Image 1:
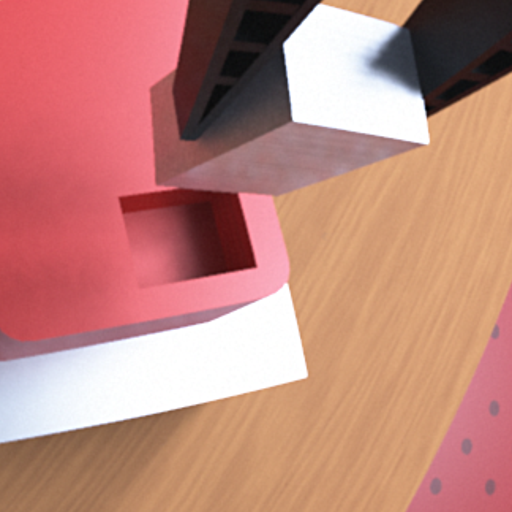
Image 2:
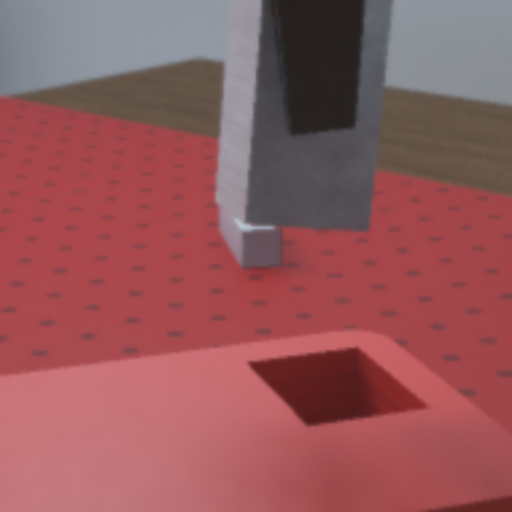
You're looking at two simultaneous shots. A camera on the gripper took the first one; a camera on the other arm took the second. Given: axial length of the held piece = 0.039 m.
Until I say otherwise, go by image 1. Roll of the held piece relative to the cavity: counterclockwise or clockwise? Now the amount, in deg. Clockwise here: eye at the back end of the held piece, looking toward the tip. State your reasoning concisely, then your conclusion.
Across its tip, its midline runs from (211, 96) to (218, 191)
Matched to the cavity, that would run from (205, 96) to (225, 191)
So it's rolled about 9° clockwise
Final answer: 9 degrees clockwise

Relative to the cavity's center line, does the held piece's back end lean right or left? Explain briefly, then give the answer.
Tip at (215, 143)
30 mm back along its center line: (319, 90)
If it were straight, that would be at (292, 64)
The difference has a component of 23.5 px right
At about 5.77 px/mm, that's 23.5 / 5.77 = 4.1 mm
Its back end leans asin(4.1 / 30) = 8° that way, so its tip points left
Final answer: right

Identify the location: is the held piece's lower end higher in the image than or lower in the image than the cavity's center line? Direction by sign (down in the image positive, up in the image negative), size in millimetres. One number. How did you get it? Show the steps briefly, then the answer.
Tip at (215, 143), cavity at (189, 232)
Gap along the axis ≈ 28.4 mm
Pushed straight in, it lands at (163, 194)
Its miss has a component of 37.9 px up in the image
Scale that way ≈ 4.62 px/mm
Offset = 37.9 / 4.62 = 8.2 mm
Final answer: -8.2

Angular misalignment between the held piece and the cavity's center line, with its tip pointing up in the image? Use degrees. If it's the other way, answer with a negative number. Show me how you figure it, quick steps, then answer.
Tip at (215, 143)
30 mm back along its center line: (319, 90)
If it were straight, that would be at (292, 64)
The difference has a component of 23.2 px down in the image
At about 6.41 px/mm, that's 23.2 / 6.41 = 3.6 mm
Its back end leans asin(3.6 / 30) = 7° that way, so its tip points up in the image
Final answer: 7
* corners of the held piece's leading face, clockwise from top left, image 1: (149, 88), (268, 104), (276, 196), (155, 186)
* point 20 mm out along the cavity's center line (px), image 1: (228, 202)
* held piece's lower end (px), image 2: (288, 216)
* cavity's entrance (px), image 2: (334, 384)
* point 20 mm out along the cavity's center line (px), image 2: (335, 259)
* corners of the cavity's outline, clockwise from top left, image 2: (245, 362), (357, 346), (431, 407), (307, 426)
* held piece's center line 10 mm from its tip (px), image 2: (294, 145)
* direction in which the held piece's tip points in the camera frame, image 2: [-0.08, 0.95, 0.29]
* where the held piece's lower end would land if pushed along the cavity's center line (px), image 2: (289, 400)

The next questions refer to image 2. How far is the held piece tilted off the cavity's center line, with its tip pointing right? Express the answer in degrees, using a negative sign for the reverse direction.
-5

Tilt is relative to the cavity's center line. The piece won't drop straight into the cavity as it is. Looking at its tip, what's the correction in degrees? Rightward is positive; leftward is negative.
+5°

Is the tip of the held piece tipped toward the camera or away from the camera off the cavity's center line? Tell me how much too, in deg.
9 degrees toward

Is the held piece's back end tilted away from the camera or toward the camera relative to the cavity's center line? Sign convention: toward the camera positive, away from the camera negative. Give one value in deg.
-9

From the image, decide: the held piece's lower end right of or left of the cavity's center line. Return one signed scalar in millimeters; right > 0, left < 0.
-6.9

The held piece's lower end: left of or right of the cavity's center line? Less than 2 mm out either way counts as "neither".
left
